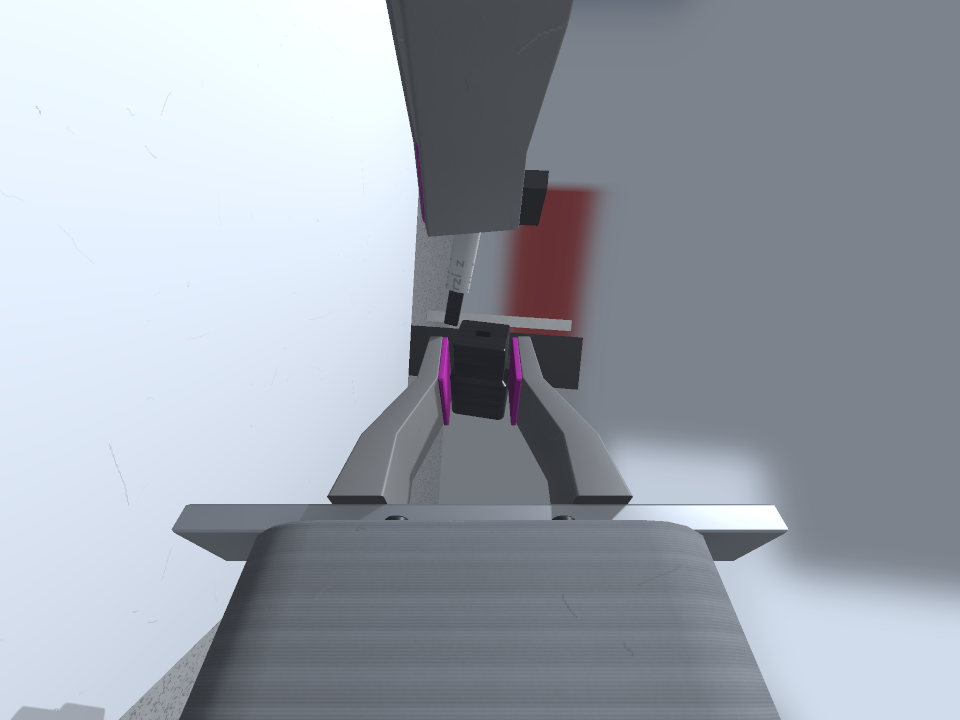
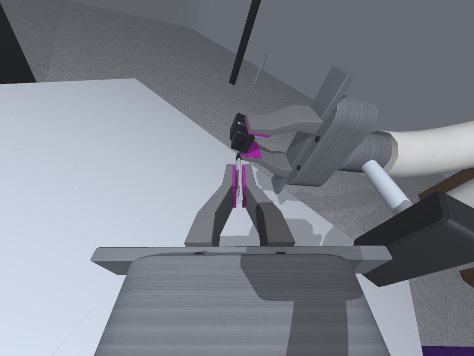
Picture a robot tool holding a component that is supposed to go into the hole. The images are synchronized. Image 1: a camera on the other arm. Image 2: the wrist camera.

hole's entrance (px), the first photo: (482, 333)
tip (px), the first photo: (451, 323)
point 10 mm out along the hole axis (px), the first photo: (483, 308)
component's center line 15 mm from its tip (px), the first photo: (458, 282)
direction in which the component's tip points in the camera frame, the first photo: [-0.20, 0.77, 0.60]
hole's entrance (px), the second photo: (242, 143)
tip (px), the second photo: (237, 155)
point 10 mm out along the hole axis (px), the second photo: (243, 150)
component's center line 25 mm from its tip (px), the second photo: (238, 170)
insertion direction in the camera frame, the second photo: [-0.01, -0.71, 0.70]
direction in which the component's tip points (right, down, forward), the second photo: [-0.01, -0.57, 0.82]
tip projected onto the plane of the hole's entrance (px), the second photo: (237, 153)
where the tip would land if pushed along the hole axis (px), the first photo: (451, 330)

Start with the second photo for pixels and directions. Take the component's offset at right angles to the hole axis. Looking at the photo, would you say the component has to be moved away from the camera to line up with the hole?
No

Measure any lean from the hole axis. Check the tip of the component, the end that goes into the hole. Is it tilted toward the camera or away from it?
Away from it

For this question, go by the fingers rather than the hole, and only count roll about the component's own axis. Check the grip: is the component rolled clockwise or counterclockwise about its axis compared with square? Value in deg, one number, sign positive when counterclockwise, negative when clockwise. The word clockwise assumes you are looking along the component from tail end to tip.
-21

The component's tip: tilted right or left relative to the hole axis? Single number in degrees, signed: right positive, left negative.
-1

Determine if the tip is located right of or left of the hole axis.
left

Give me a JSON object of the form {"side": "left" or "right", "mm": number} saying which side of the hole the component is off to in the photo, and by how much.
{"side": "left", "mm": 5}

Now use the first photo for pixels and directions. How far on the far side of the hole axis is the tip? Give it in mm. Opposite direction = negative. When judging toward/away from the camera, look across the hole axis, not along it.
2

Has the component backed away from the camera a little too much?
Yes
